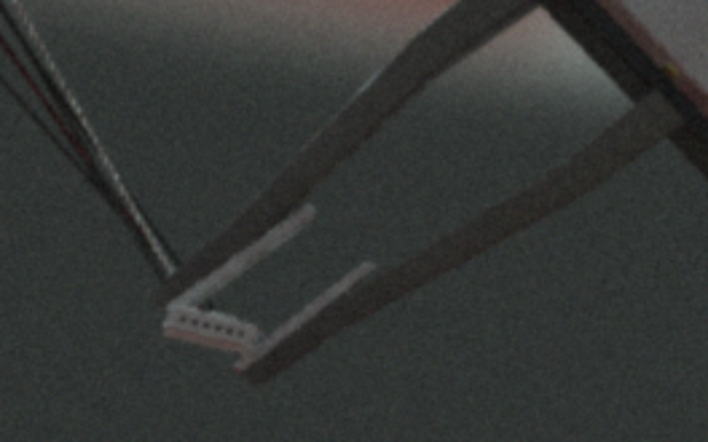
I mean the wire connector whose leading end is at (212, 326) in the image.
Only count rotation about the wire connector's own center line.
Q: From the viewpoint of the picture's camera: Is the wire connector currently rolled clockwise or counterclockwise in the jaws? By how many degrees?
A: 26° counterclockwise

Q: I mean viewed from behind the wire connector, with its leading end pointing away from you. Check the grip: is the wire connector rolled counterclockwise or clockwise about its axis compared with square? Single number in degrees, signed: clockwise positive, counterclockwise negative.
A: 26
